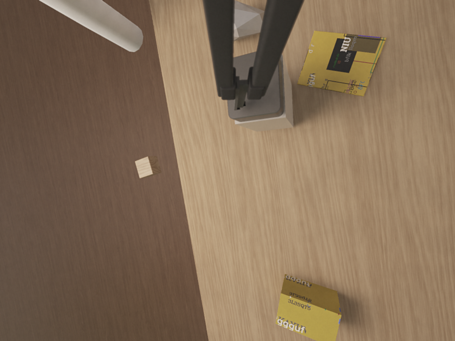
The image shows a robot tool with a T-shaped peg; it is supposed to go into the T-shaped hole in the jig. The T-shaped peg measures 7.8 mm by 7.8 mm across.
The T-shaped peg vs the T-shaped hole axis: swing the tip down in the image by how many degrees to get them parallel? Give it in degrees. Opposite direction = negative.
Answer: -1

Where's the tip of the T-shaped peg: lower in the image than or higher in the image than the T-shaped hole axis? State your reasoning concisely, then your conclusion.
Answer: Tip at (238, 105), T-shaped hole at (241, 104)
Gap along the axis ≈ 7.6 mm
Pushed straight in, it lands at (241, 107)
Its miss has a component of 3.2 px down in the image
Scale that way ≈ 1.11 px/mm
Offset = 3.2 / 1.11 = 2.9 mm
=> Lower

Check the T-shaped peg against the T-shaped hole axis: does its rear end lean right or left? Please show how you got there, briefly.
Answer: Tip at (238, 105)
50 mm back along its center line: (241, 87)
If it were straight, that would be at (214, 91)
The difference has a component of 25.3 px right
At about 1.41 px/mm, that's 25.3 / 1.41 = 17.9 mm
Its rear end leans asin(17.9 / 50) = 21° that way, so its tip points left
=> Right

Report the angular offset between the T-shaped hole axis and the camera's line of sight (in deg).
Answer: 22°

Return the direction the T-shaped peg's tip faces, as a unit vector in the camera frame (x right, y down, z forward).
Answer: [0.01, -0.09, 1.00]

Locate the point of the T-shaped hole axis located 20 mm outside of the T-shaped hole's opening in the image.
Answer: (233, 99)

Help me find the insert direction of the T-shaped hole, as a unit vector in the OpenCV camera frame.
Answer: [0.37, -0.10, 0.92]
